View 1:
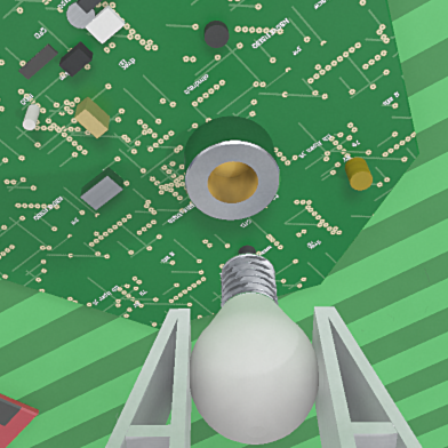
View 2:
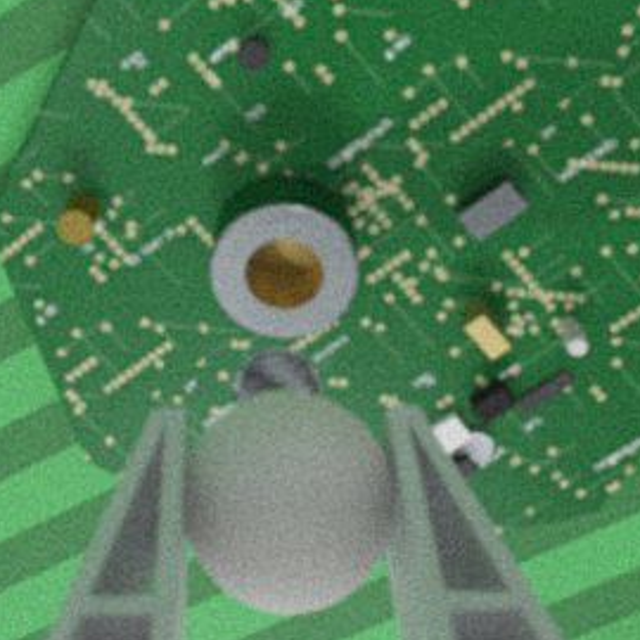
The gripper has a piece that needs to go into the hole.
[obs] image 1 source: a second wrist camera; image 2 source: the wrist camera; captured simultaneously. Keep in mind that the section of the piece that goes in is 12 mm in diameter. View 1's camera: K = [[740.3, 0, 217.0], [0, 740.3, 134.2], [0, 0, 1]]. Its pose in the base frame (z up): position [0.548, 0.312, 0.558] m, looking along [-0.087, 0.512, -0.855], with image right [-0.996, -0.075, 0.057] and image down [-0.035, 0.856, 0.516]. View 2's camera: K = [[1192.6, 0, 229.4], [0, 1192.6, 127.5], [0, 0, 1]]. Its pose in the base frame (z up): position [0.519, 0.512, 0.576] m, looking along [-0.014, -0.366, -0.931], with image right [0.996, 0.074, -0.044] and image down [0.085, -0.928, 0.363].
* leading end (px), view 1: (247, 271)
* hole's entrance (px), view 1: (232, 182)
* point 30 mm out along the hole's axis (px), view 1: (242, 260)
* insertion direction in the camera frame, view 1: [-0.06, -0.52, 0.85]
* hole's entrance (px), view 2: (284, 274)
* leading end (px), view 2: (278, 383)
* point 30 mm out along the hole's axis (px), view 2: (283, 376)
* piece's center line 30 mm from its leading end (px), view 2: (289, 516)
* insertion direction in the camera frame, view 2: [0.04, -0.36, 0.93]
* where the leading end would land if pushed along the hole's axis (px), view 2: (279, 270)
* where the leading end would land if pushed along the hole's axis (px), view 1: (235, 185)

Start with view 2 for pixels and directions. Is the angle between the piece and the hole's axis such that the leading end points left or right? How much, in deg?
left, 3°

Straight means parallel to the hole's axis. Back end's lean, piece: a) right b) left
a

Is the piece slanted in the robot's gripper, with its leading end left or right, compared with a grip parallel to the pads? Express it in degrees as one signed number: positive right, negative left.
0

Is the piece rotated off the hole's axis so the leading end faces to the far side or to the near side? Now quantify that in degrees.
far side, 4°

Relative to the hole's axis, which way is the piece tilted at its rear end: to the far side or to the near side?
near side

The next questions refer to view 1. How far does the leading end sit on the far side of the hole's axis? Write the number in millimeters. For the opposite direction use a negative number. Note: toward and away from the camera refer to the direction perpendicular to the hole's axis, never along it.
1

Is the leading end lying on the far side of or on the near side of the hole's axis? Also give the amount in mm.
far side, 1 mm

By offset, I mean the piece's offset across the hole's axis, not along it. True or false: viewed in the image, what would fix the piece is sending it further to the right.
False

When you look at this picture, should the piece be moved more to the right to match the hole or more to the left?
left
